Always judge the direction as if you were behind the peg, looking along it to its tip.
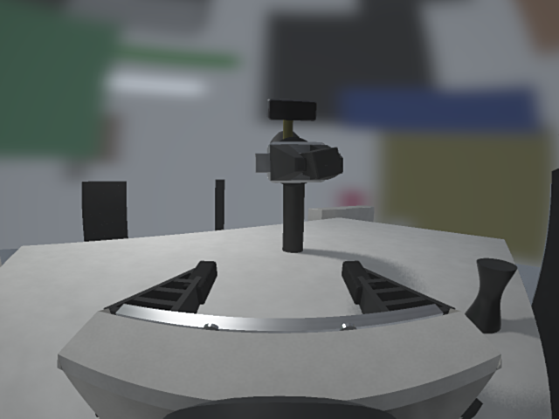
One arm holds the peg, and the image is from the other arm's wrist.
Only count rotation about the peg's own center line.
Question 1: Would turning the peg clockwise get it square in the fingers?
No
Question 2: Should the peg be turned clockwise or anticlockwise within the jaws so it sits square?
Anticlockwise
